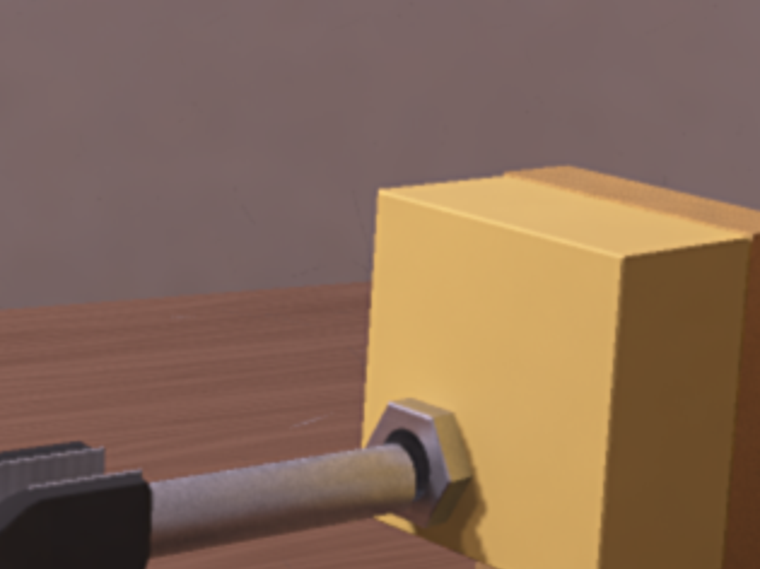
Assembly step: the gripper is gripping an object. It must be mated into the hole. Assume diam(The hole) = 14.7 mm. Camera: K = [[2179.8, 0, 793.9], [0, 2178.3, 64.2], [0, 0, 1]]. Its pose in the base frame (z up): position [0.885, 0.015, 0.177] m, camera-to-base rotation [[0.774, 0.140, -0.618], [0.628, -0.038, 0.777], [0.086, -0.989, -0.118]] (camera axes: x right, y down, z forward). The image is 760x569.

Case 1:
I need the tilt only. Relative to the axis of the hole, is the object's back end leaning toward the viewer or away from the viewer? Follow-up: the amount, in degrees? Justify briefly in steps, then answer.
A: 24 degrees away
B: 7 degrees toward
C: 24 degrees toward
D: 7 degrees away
If it were straight, the object would be seen about 51° from end-on
It's seen about 58° from end-on
Its back end leans 58 - 51 = 7° away from the viewer, so its tip points toward the viewer
=> D
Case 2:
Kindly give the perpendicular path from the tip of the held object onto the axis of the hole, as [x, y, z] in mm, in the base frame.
[0.0, 0.0, 2.3]
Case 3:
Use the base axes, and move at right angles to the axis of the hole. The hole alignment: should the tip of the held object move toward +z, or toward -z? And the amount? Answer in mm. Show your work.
Move toward the bottom of the picture ≈ -2.1 mm, along [0.40, 0.00, -0.92]
Move away from the viewer ≈ -1.0 mm, along [-0.92, 0.00, -0.40]
z: -2.1 × -0.92 + -1.0 × -0.4 = 2.3 mm
=> +z, 2.3 mm
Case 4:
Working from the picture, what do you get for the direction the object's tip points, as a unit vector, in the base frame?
[0.13, 0.99, 0.00]
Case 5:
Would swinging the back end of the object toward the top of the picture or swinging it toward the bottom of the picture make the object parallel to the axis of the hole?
Down
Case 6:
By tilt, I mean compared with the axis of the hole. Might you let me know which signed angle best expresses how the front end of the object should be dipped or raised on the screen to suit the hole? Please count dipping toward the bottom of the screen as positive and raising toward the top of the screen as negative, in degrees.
-3°
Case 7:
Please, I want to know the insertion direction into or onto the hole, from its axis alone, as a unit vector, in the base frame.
[0.00, 1.00, 0.00]
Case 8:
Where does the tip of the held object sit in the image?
[396, 478]
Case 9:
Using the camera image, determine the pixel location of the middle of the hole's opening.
[405, 465]
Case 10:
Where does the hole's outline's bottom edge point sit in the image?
[412, 501]
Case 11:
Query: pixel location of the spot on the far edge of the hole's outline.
[382, 470]
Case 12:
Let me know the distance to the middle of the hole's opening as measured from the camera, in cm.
44.8 cm
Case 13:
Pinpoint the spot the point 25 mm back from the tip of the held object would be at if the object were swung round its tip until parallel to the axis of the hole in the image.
[294, 502]
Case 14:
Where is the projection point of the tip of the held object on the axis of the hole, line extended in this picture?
[397, 466]
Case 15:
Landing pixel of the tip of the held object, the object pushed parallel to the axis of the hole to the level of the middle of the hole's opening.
[404, 476]
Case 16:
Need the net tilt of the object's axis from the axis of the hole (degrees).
8 degrees
